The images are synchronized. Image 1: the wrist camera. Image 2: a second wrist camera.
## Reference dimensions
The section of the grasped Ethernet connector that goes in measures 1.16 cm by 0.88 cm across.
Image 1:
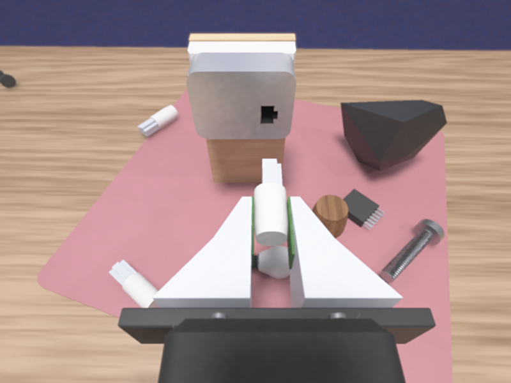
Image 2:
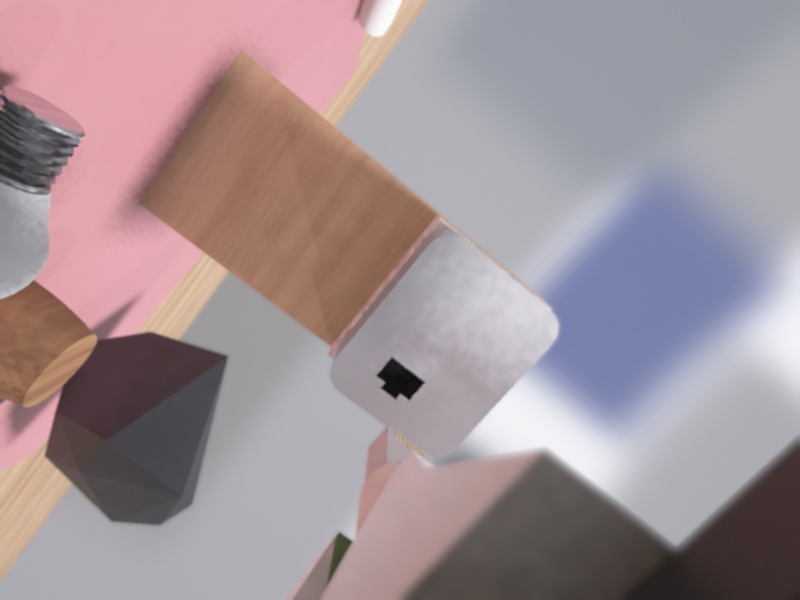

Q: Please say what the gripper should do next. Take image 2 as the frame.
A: It's lined up and straight, so guide it straight in.
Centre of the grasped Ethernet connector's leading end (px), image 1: (269, 166)
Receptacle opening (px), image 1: (267, 114)
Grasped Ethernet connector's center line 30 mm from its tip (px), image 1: (270, 219)
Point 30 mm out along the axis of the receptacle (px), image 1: (268, 153)
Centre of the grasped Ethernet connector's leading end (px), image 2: (400, 451)
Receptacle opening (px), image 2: (400, 378)
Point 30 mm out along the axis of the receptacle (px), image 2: (400, 430)
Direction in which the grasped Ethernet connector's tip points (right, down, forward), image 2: [0.00, -0.23, 0.97]
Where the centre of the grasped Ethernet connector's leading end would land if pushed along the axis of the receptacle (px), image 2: (400, 378)
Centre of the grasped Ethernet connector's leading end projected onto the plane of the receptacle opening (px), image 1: (267, 115)
